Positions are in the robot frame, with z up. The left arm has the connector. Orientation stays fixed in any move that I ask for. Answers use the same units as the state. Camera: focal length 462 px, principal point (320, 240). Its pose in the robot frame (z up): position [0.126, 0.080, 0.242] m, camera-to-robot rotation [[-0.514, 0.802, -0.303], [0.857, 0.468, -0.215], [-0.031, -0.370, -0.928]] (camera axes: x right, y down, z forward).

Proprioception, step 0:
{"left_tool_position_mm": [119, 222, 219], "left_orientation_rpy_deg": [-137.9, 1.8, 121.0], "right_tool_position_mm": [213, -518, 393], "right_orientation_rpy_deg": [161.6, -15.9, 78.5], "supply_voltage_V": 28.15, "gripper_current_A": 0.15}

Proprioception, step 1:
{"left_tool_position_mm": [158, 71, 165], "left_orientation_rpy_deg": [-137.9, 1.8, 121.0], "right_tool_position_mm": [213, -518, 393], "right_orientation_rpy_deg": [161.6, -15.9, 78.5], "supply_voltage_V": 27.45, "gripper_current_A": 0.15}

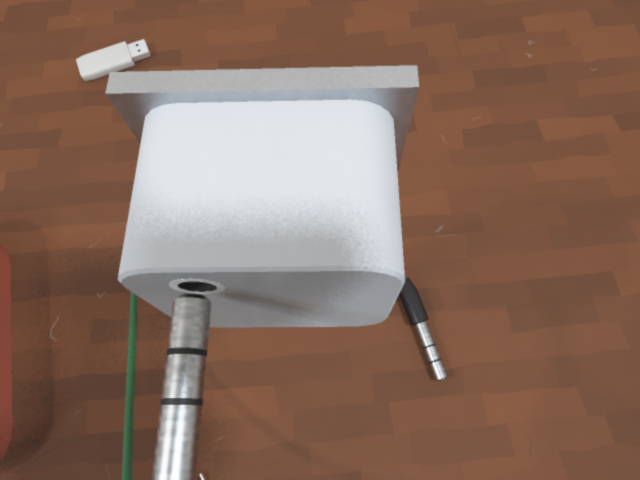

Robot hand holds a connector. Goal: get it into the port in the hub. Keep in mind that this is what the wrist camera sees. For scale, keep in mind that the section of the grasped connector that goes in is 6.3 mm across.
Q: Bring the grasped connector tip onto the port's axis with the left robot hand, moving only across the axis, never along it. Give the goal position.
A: [158, 71, 165]
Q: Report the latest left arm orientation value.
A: [-137.9, 1.8, 121.0]
